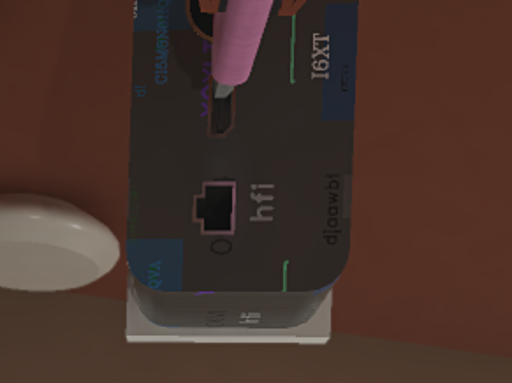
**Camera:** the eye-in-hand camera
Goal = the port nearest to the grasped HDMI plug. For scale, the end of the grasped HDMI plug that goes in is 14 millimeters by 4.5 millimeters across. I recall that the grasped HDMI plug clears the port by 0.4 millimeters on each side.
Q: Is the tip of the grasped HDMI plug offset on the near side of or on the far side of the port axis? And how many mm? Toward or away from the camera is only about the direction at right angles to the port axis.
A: 0 mm

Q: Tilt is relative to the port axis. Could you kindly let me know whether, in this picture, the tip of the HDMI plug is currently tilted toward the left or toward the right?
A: The tip is tilted toward the left.

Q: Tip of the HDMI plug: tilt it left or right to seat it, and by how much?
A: Right by 6°
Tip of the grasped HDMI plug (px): (224, 69)
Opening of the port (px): (221, 106)
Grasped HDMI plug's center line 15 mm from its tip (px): (235, 27)
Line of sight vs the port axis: 30°
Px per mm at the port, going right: 3.8
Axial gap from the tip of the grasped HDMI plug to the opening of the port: 16 mm
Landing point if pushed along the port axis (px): (221, 106)
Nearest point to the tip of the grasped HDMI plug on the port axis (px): (224, 68)
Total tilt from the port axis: 6°
